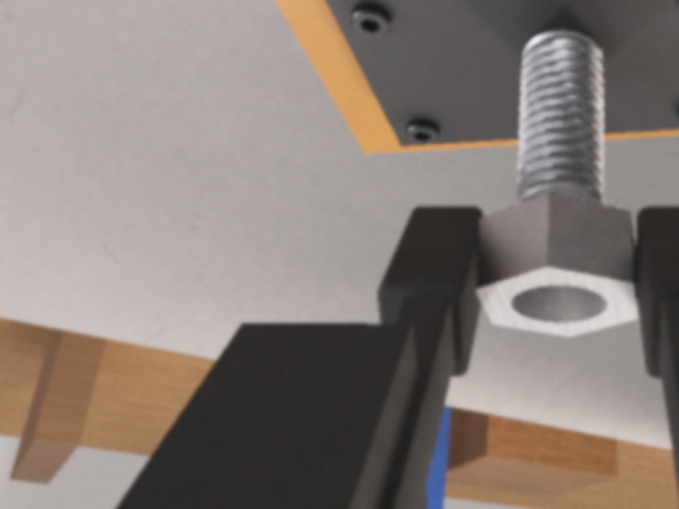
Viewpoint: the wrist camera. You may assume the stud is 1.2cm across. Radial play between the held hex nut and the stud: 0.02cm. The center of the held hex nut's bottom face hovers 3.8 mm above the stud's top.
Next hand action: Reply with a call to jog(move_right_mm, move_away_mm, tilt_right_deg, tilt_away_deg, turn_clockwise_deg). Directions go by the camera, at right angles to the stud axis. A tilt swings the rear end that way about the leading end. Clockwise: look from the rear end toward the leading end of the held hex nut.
jog(0.0, 0.0, 0, 0, 0)
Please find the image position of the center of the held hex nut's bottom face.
(560, 233)
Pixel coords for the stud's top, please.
(560, 208)
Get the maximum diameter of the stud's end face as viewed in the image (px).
86 px
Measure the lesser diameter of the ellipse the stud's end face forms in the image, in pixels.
42 px
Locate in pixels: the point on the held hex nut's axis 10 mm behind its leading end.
(559, 303)
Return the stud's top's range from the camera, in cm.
11.9 cm
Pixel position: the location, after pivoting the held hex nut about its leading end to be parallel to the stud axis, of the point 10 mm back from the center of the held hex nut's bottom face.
(559, 303)
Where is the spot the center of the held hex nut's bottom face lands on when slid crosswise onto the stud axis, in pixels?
(560, 233)
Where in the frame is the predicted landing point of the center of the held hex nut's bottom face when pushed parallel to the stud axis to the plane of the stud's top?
(560, 208)
